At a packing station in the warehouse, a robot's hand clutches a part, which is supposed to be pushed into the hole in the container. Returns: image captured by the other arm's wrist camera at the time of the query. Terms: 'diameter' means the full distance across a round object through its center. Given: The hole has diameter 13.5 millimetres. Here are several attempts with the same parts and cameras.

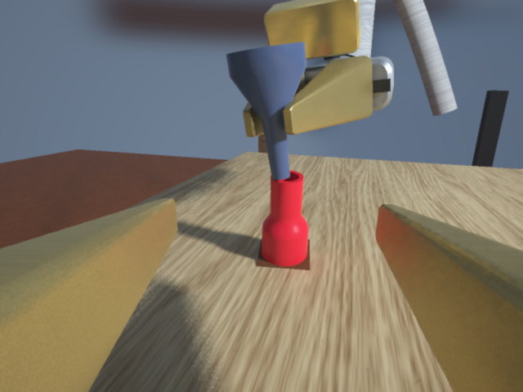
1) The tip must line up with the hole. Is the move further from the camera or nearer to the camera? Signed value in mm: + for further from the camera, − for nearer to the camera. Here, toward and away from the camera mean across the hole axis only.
8.6
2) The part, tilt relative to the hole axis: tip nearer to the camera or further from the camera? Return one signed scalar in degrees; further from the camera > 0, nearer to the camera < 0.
-5

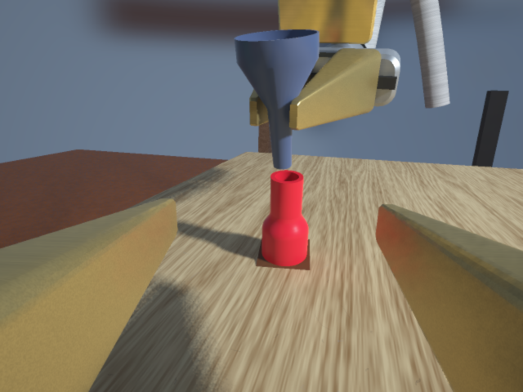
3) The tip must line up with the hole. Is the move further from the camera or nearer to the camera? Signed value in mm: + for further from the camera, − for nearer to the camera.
6.0
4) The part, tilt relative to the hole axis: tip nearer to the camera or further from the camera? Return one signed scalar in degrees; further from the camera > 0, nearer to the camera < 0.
5

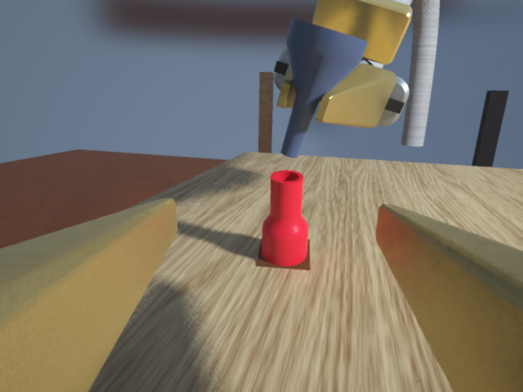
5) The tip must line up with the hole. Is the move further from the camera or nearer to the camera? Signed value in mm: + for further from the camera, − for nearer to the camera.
-2.3

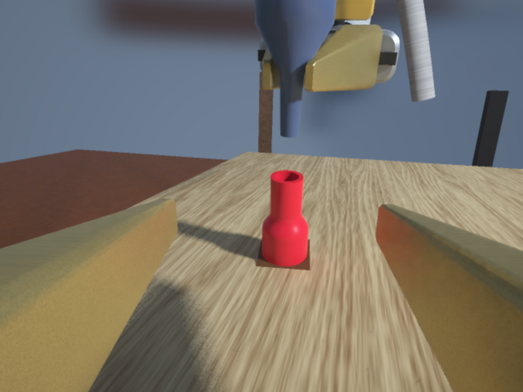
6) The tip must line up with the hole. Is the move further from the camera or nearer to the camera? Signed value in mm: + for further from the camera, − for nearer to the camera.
-1.9
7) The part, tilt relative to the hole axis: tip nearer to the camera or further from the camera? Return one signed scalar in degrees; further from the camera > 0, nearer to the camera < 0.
-2

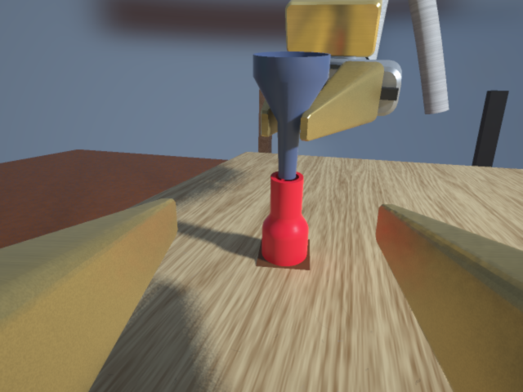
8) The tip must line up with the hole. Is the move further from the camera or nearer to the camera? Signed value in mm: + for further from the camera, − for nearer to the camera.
0.0
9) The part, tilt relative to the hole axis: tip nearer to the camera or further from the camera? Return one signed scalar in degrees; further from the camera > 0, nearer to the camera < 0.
0

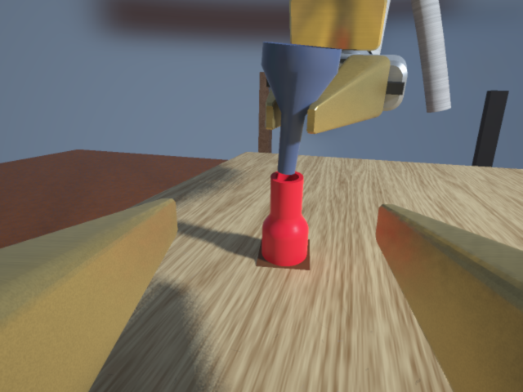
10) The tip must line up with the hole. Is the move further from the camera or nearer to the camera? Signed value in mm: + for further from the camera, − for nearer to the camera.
2.6
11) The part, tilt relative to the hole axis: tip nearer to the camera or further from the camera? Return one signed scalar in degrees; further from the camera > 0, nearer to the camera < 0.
-2

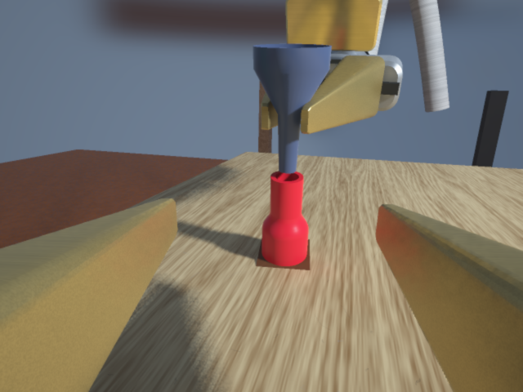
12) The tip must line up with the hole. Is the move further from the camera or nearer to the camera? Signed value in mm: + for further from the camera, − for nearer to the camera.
-0.4
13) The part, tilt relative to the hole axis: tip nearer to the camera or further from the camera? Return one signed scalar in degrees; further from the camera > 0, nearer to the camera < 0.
0

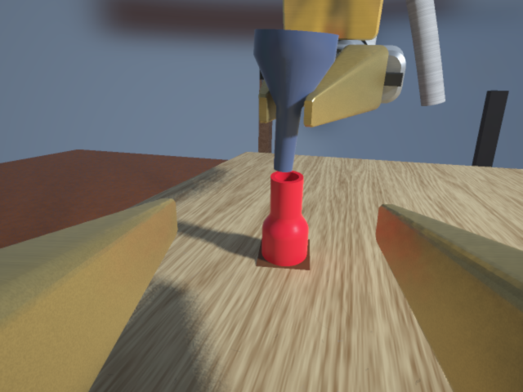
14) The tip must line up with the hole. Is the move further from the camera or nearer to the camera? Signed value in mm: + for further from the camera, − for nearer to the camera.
12.5
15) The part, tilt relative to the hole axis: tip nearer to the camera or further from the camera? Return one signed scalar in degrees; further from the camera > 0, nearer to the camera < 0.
-3
